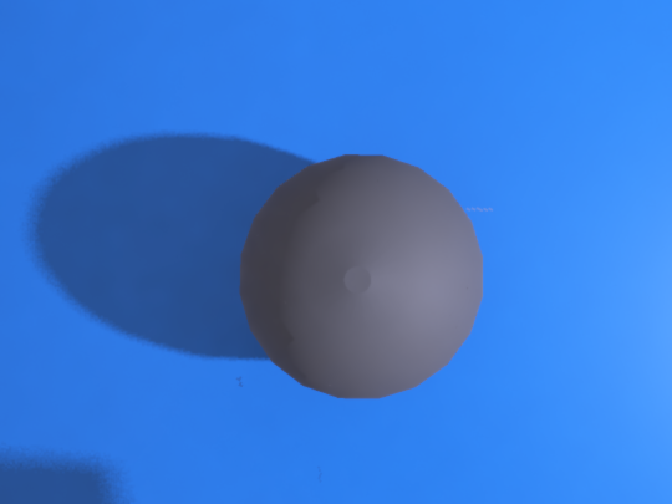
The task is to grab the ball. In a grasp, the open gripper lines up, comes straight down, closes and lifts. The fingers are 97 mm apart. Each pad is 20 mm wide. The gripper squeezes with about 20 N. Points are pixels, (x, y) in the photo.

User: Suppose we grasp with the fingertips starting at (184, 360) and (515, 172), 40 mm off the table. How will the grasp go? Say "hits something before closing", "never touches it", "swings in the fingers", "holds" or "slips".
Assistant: holds
